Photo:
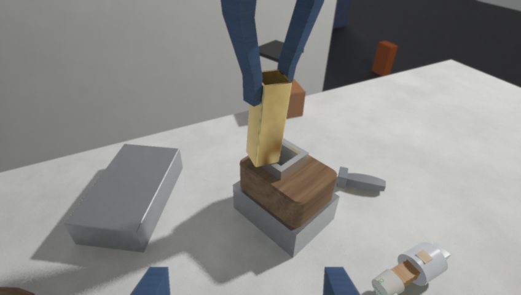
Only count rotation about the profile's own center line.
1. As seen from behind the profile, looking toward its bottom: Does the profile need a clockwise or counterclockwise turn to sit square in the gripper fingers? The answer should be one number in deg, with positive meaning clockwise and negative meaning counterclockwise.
-21
